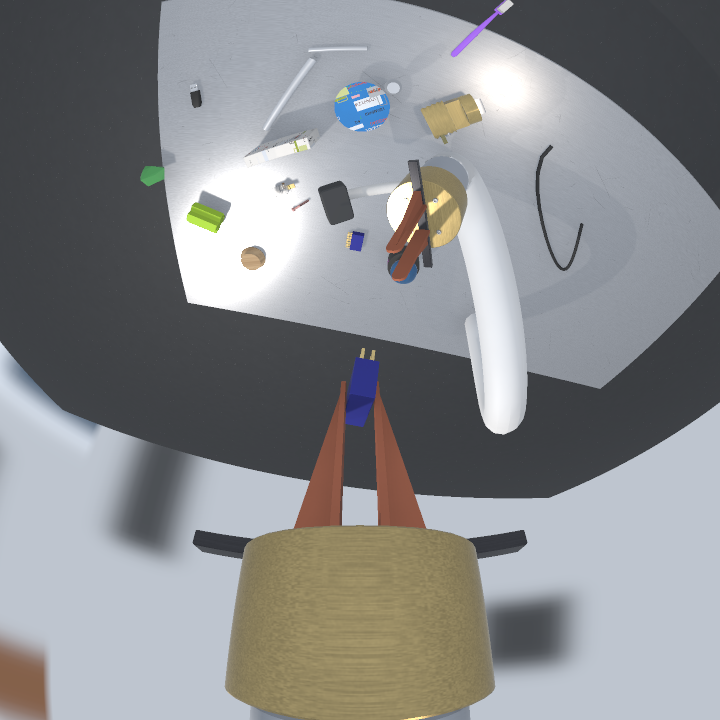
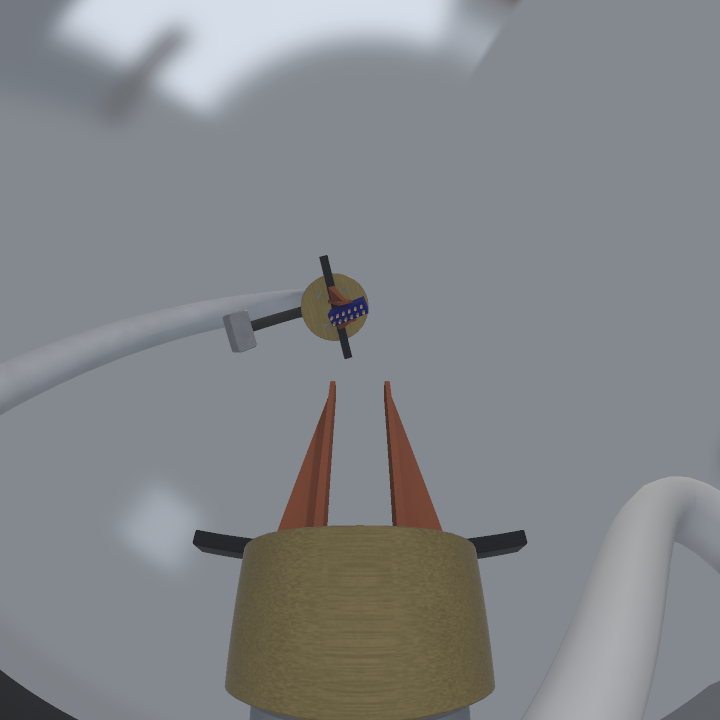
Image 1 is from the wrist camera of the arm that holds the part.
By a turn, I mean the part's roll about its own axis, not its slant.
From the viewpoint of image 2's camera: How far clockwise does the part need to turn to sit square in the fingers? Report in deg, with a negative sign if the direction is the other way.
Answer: 9
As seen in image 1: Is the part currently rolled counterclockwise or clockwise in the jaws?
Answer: clockwise
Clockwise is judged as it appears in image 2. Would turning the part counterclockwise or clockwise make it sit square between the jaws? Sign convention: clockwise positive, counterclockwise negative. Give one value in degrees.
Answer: 9
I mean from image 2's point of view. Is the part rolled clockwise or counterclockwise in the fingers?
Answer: counterclockwise
